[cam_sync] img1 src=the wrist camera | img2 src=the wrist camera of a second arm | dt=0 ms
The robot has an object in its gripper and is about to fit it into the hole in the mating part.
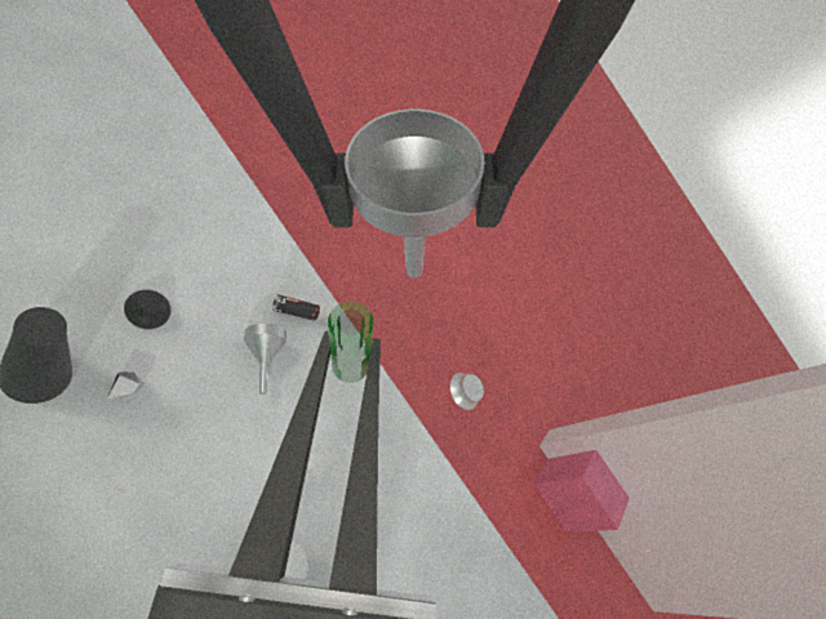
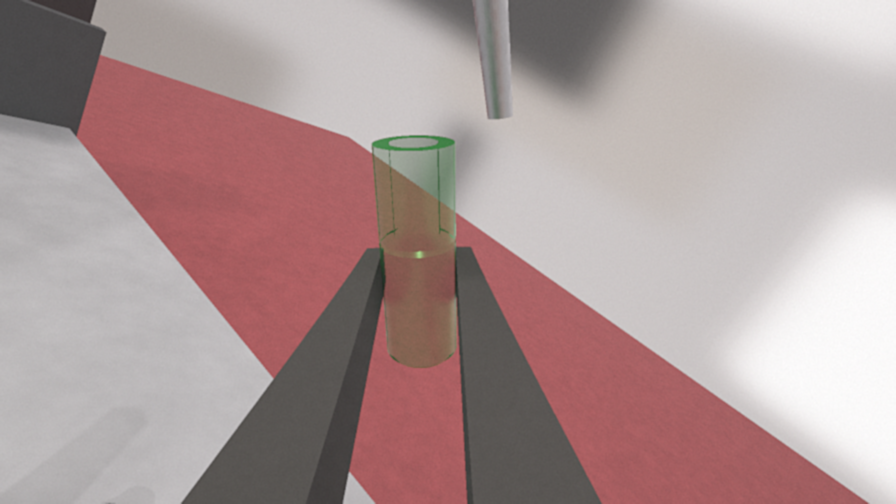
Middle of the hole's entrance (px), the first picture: (350, 322)
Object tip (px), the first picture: (414, 270)
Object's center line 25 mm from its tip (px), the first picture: (414, 234)
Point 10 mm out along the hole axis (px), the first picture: (350, 310)
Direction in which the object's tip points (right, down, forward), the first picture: [0.00, 0.44, 0.90]
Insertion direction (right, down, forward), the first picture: [-0.12, 0.43, 0.89]
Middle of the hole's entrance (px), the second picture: (413, 142)
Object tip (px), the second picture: (500, 116)
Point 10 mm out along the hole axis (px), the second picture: (411, 91)
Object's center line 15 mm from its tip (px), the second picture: (494, 53)
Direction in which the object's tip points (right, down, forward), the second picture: [0.13, 0.90, 0.41]
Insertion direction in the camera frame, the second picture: [0.01, 0.91, 0.41]
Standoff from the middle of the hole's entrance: 1.2 mm
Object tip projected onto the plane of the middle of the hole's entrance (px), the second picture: (500, 121)
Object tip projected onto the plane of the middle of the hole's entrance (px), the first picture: (414, 272)
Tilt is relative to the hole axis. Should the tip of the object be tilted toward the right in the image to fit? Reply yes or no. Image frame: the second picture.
no
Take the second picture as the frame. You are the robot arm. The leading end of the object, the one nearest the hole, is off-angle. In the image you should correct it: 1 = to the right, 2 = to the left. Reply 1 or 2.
2
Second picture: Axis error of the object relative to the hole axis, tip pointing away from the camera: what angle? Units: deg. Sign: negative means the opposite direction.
1
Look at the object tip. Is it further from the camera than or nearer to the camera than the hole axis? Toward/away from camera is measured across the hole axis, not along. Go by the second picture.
Further
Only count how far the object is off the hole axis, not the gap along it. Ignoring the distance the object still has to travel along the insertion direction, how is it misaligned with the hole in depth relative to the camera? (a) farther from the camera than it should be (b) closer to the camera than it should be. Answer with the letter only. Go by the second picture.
a
